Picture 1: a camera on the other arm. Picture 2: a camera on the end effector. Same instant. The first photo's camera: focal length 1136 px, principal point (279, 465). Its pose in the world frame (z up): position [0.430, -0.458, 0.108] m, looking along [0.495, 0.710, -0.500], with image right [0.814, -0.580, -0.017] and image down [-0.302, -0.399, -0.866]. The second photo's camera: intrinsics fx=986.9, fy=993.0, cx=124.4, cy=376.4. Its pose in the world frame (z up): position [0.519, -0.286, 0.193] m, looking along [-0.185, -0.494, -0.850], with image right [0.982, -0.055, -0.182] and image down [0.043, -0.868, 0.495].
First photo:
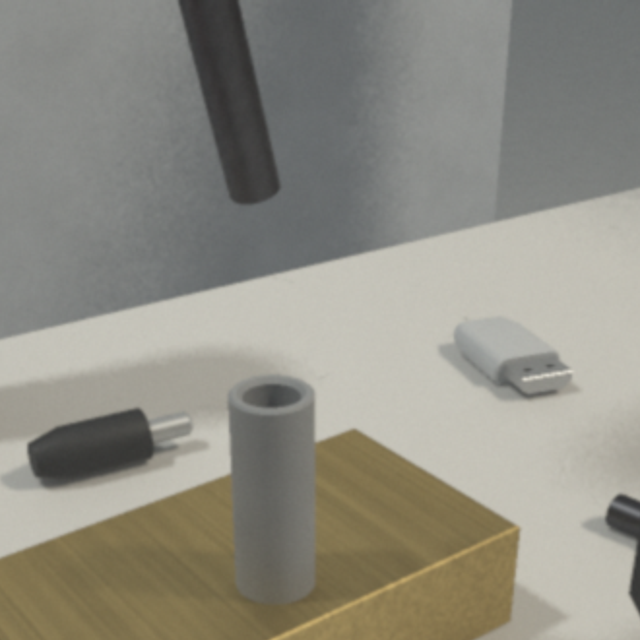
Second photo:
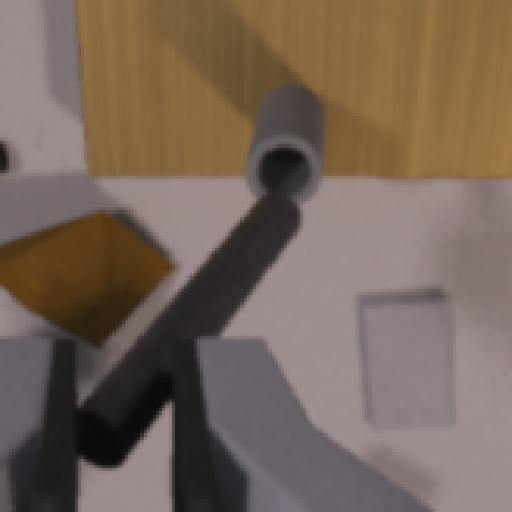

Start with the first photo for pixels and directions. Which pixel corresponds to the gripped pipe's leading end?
(254, 190)

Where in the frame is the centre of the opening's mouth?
(271, 392)

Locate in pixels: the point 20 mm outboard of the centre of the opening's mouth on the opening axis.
(268, 257)

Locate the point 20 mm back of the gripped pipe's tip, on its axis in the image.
(219, 45)

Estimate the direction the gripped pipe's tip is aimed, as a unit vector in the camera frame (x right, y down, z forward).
[0.20, 0.71, 0.68]

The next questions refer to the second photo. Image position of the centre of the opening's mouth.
(283, 173)

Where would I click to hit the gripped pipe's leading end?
(277, 216)

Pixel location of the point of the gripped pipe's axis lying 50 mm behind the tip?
(108, 426)

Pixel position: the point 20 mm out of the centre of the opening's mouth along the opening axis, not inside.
(277, 217)

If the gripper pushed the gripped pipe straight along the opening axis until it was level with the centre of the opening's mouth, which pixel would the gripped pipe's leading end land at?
(286, 153)

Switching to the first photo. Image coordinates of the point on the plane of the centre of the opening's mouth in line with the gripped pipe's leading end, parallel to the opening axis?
(260, 383)

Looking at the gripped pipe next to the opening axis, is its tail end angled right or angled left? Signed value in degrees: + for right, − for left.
-11

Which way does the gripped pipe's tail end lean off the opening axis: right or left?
left

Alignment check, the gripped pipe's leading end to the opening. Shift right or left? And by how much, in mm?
right, 1.6 mm

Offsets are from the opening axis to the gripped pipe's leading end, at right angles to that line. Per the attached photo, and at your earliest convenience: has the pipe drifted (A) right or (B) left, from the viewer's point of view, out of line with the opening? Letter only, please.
B

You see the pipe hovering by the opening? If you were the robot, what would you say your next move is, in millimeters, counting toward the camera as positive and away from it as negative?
+2.9 mm

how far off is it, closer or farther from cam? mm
farther, 2.9 mm

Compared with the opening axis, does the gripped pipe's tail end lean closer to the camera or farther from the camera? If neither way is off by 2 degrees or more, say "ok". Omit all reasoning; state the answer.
closer

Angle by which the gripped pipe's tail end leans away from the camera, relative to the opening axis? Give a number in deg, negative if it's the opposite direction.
-13

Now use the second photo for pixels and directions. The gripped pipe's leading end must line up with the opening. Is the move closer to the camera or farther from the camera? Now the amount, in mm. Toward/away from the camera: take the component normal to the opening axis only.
farther, 3.3 mm

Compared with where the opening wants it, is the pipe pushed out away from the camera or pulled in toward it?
Pulled in
